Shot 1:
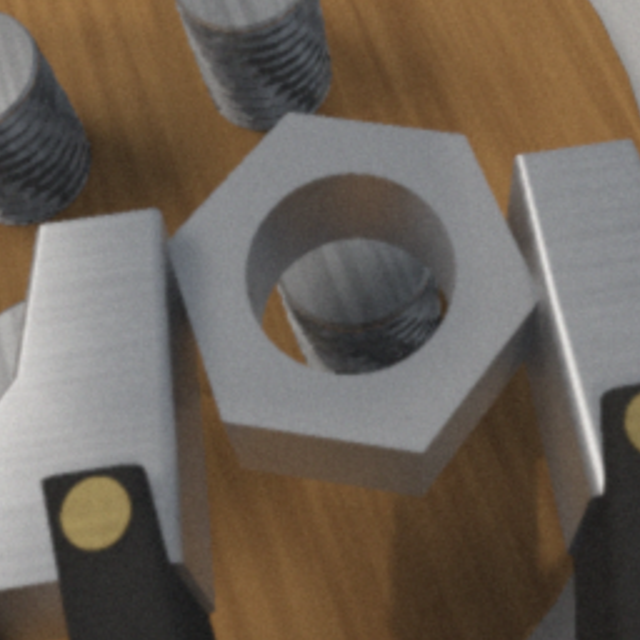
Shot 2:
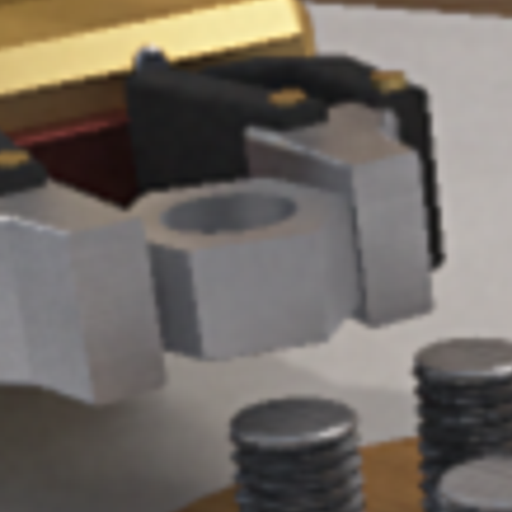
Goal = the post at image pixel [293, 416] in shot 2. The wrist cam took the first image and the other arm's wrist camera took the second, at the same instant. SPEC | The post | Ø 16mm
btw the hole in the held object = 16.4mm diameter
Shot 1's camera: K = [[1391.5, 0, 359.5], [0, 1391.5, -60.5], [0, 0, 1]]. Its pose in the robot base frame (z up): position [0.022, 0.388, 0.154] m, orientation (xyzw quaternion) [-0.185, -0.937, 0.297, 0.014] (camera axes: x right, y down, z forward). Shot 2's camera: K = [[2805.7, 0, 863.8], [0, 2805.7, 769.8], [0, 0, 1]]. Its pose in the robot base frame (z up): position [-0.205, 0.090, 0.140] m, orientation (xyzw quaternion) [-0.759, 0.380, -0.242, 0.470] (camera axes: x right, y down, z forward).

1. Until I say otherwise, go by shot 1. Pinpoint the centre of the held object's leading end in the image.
(356, 329)
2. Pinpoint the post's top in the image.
(352, 249)
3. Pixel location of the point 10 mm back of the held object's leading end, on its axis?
(352, 286)
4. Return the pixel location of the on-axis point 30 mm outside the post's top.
(318, 103)
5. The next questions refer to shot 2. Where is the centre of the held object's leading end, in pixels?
(243, 321)
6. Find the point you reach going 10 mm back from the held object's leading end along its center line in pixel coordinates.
(232, 242)
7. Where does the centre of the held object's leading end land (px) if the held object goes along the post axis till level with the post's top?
(250, 393)
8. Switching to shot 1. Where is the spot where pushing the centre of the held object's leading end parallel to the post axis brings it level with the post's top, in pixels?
(365, 362)
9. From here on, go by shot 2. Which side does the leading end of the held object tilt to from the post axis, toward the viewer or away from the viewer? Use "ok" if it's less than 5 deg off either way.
ok
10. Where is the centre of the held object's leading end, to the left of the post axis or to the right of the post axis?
left
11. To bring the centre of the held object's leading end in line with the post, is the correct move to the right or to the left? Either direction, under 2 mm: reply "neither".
right
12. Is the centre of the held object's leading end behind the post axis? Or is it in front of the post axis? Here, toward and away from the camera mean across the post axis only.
behind
